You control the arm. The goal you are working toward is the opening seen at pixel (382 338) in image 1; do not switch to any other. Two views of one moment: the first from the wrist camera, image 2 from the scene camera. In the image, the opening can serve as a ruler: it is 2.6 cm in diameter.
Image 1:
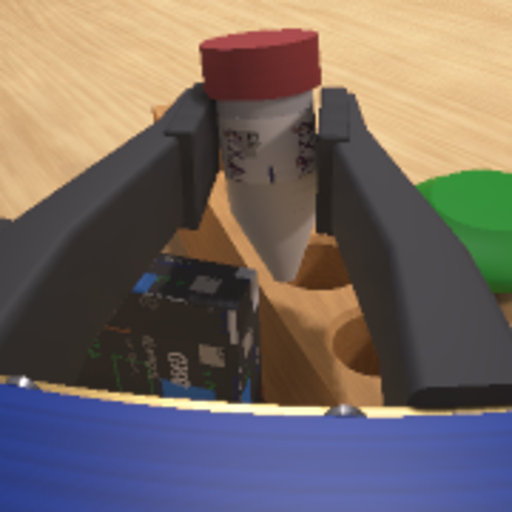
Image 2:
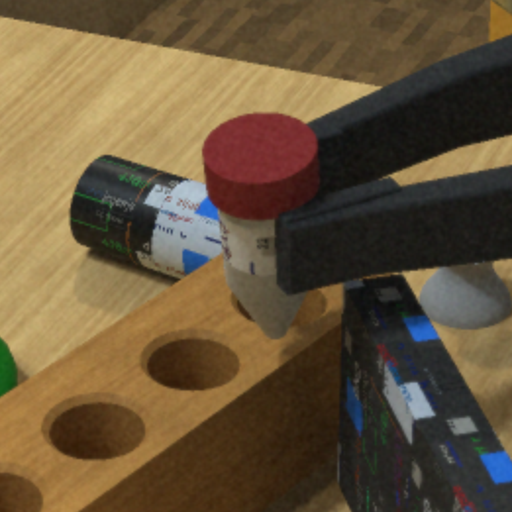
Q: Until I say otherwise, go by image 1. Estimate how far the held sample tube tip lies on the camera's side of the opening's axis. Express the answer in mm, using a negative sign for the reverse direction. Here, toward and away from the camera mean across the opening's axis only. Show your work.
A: Image 1: tip at (284, 277), opening at (382, 338)
Image 2: tip at (275, 331), opening at (282, 297)
Let g be the gap along the axis, d the offset away from image 1's camera, and s the offset to the right in image 1
s ≈ -26.3 mm
In image 1 it looks 14.2 mm out along the axis: 0.76 g + 0.65 d + 0.06 s = 14.2
In image 2 it looks -9.5 mm out along the axis: 0.83 g - 0.24 d + 0.5 s = -9.5
Solving: g = 8.5 mm, d = 14.3 mm
Final answer: -14.3
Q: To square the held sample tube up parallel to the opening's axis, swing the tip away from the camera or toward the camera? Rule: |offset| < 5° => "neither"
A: away
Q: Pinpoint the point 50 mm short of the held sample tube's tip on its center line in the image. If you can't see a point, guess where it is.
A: (264, 98)
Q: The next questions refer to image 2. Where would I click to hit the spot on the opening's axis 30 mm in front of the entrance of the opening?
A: (282, 209)
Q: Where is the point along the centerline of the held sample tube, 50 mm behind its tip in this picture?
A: (263, 192)
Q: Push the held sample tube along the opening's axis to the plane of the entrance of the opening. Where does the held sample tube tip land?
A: (275, 357)
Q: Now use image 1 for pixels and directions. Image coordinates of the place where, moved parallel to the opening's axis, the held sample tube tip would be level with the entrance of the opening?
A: (284, 302)
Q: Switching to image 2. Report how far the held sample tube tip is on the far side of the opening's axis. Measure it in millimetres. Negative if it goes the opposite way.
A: -29.9
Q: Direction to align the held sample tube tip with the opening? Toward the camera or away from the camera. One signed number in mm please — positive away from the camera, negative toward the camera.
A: 29.9
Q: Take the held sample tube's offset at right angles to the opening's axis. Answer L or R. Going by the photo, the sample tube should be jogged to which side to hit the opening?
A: R
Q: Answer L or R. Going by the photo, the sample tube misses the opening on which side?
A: L
